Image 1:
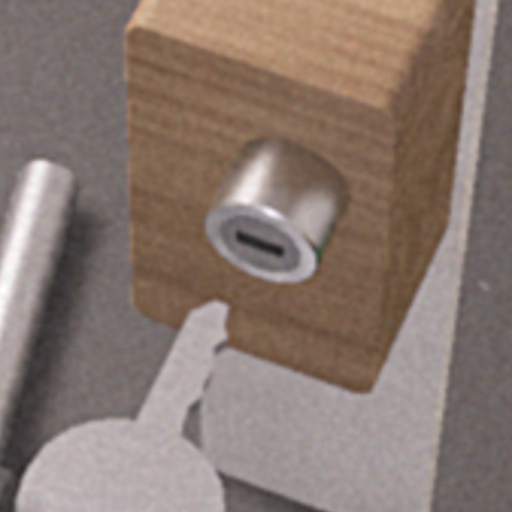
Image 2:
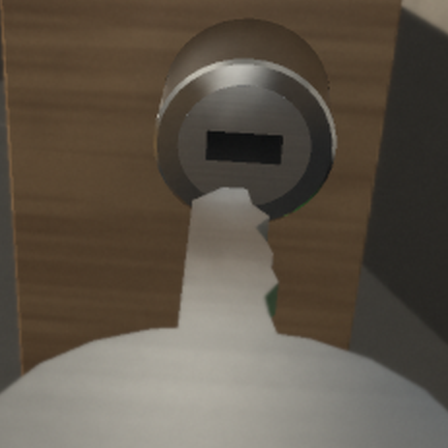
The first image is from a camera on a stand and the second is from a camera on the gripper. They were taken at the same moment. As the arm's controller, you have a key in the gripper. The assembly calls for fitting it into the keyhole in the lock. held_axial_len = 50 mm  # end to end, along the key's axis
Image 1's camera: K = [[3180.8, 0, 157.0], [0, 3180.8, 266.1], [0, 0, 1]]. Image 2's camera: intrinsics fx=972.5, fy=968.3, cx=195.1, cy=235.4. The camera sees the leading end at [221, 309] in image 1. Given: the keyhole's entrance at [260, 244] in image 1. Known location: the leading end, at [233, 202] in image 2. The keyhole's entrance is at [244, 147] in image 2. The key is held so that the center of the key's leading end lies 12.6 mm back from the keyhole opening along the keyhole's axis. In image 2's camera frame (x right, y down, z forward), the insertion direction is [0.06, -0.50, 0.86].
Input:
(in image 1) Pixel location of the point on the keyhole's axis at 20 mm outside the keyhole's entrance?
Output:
[205, 354]
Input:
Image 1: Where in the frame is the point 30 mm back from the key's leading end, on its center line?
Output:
[138, 476]
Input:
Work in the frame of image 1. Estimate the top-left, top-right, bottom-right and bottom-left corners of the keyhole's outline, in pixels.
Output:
[236, 229], [284, 246], [283, 258], [236, 241]
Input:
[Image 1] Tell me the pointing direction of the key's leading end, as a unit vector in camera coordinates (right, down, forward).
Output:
[0.38, -0.74, 0.55]
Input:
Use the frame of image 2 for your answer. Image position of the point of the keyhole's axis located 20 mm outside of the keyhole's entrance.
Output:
[238, 254]
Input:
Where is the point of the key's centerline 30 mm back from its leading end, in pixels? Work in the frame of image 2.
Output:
[228, 423]
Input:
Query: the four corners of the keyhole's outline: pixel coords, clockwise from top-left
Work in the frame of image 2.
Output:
[207, 130], [283, 135], [280, 164], [205, 159]
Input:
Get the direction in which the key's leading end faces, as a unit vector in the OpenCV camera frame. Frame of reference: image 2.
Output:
[0.05, -0.45, 0.89]
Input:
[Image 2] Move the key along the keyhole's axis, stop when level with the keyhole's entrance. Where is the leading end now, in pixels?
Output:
[237, 140]
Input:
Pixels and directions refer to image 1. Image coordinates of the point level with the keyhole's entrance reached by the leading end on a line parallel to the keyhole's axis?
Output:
[256, 239]
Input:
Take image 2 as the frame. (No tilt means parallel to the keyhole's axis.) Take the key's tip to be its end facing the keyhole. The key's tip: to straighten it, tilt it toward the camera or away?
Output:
Toward, by 3°.
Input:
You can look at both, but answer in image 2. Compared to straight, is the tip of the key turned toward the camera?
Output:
No
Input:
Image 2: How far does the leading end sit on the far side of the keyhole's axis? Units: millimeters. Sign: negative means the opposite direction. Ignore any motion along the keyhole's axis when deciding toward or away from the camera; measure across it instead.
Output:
-1
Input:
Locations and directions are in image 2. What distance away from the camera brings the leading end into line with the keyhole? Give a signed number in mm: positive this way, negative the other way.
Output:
1
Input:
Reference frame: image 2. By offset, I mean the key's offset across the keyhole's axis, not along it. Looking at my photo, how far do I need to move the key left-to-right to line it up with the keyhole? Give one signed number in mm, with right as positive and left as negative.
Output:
+1 mm
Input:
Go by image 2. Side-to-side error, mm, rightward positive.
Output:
-1 mm
